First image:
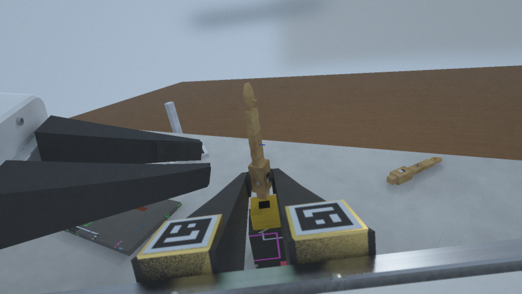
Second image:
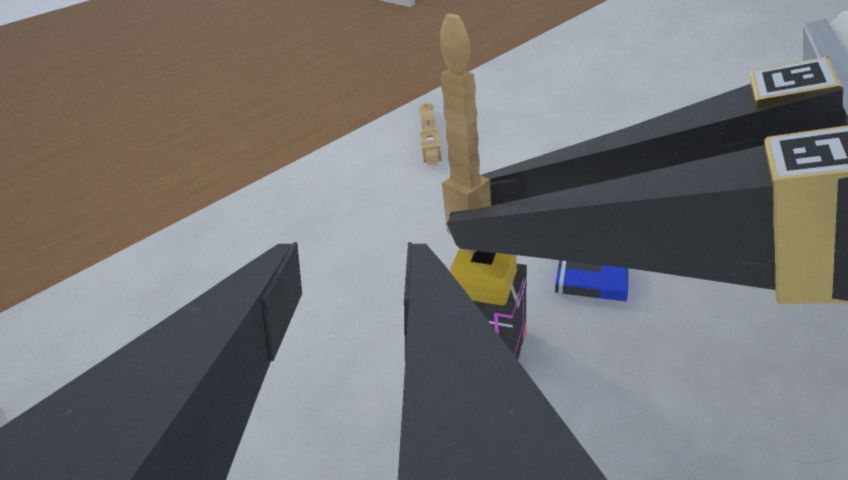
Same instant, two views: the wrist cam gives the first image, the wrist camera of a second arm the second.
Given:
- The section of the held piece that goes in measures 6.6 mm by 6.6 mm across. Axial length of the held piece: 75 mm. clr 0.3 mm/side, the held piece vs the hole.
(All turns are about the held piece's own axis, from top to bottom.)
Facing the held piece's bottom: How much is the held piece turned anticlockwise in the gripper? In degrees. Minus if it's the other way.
26
